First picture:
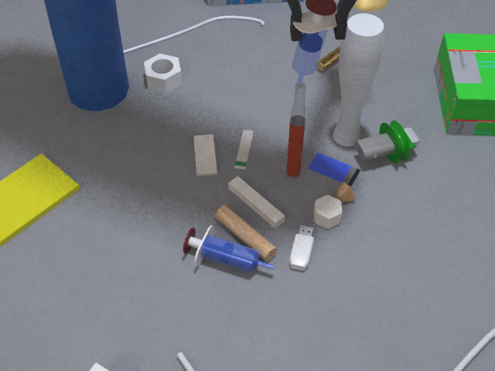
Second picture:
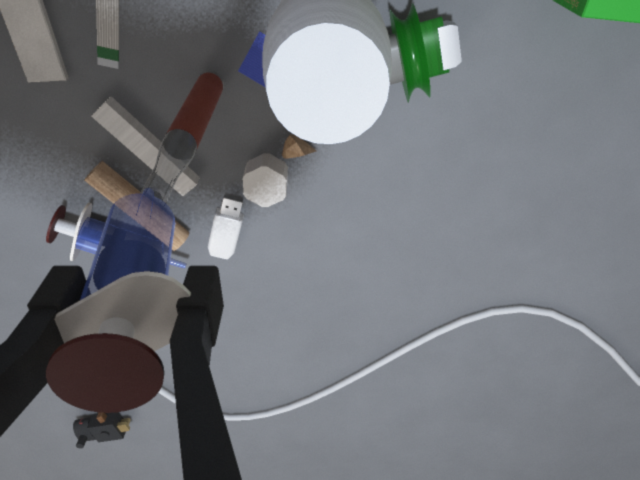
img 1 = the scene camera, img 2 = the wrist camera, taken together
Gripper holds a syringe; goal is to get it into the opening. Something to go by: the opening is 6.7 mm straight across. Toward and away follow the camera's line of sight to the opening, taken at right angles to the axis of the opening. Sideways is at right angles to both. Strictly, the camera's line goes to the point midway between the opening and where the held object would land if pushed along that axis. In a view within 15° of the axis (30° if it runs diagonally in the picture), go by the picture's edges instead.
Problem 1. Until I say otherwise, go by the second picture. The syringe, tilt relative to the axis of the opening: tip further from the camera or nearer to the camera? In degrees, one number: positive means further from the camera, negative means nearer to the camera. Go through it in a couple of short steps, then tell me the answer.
Tip at [148, 192]
50 mm back along its center line: [127, 284]
If it were straight, that would be at [99, 286]
The difference has a component of 11.0 px nearer to the camera
At about 2.67 px/mm, that's 11.0 / 2.67 = 4.1 mm
Its rear end leans asin(4.1 / 50) = 5° that way, so its tip points further from the camera
=> +5
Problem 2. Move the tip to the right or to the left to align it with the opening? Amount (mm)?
Right, 2.2 mm
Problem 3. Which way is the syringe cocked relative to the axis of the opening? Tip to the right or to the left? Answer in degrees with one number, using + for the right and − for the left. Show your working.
Tip at [148, 192]
50 mm back along its center line: [127, 284]
If it were straight, that would be at [99, 286]
The difference has a component of 24.1 px to the right
At about 3.84 px/mm, that's 24.1 / 3.84 = 6.3 mm
Its rear end leans asin(6.3 / 50) = 7° that way, so its tip points to the left
=> -7
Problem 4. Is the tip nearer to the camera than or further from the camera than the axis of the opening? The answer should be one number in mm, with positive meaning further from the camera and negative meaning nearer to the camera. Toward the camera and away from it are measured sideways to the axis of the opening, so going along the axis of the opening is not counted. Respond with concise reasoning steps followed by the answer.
The second picture: tip at [148, 192], opening at [153, 198]
The first picture: tip at [299, 83], opening at [300, 85]
Let g be the gap along the axis, d the offset away from the second picture's camera, and s the offset to the right in the second picture
s ≈ -2.2 mm
In the second picture it looks -1.2 mm out along the axis: 0.58 g + 0.82 d + 0.01 s = -1.2
In the first picture it looks 2.0 mm out along the axis: 0.73 g - 0.62 d - 0.27 s = 2.0
Solving: g = 0.4 mm, d = -1.7 mm
=> -1.7
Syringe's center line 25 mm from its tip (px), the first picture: [305, 61]
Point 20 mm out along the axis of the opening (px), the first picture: [302, 67]
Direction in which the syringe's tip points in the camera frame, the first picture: [-0.15, 0.63, 0.76]
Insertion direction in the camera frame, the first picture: [0.00, 0.63, 0.78]
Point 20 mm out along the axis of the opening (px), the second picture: [137, 230]
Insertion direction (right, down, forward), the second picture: [0.00, -0.58, 0.82]
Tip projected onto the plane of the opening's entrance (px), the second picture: [149, 191]
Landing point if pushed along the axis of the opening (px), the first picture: [299, 83]
